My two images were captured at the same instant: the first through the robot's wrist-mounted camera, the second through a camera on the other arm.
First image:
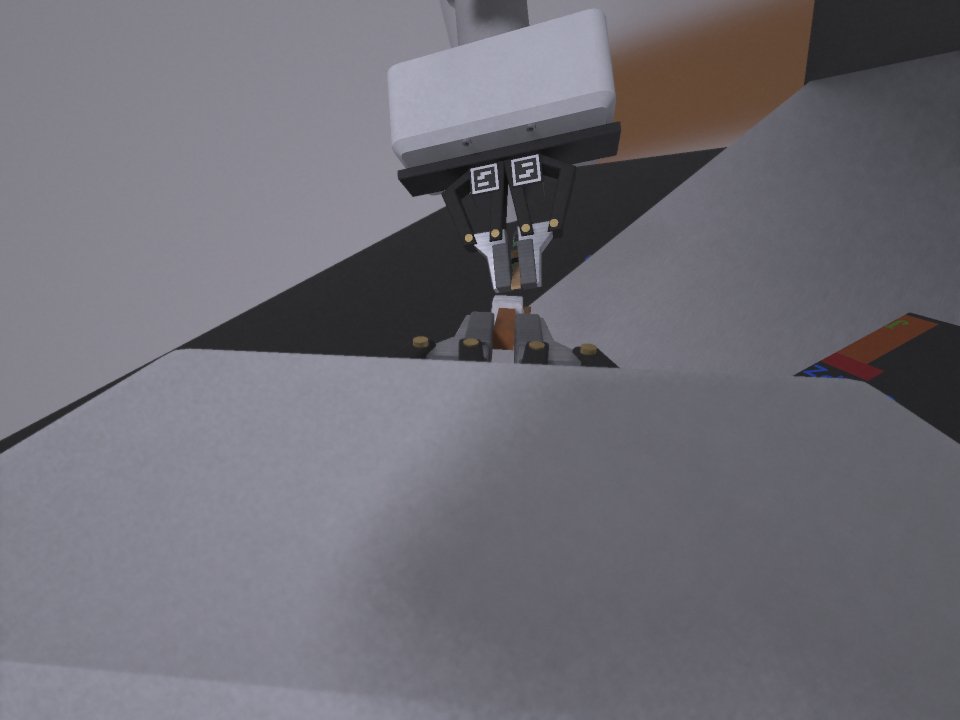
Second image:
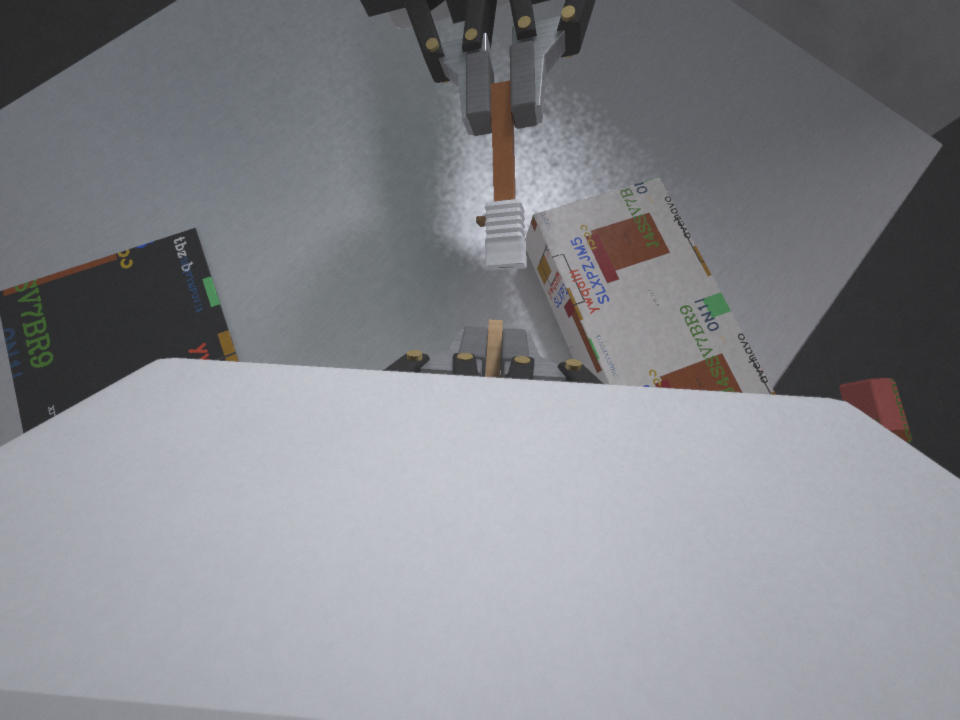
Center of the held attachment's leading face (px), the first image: (508, 306)
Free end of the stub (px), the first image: (515, 287)
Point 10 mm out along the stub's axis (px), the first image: (514, 296)
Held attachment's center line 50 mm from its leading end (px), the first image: (504, 330)
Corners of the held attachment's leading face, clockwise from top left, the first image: (494, 295), (523, 296), (521, 317), (493, 316)
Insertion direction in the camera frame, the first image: [0.12, -0.58, 0.80]
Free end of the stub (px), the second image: (495, 320)
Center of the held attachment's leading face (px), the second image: (506, 267)
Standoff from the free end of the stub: 21.4 mm
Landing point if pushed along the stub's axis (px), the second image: (503, 320)
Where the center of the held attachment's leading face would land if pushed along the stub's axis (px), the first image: (510, 287)
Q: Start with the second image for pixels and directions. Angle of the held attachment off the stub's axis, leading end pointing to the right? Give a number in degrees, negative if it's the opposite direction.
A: 5
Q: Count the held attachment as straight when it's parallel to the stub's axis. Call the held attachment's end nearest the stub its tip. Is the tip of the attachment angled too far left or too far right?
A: Too far right
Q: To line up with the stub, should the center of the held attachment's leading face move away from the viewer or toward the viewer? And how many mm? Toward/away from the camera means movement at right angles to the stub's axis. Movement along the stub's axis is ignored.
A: Away, 0.4 mm
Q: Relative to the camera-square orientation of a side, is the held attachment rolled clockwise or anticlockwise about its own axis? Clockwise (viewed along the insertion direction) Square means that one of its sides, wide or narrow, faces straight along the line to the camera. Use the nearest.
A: Clockwise
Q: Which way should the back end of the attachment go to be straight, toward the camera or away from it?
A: Away from the camera, by 18°.
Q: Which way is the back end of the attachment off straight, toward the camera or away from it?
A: Toward the camera, by 18°.
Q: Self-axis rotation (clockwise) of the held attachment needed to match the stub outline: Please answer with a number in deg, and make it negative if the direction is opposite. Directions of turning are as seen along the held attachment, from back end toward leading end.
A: -12
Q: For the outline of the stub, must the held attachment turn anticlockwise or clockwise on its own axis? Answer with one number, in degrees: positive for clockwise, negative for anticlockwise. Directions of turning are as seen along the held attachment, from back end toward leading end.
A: -12
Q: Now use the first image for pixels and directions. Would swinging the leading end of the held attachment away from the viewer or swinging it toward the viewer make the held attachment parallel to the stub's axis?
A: Toward
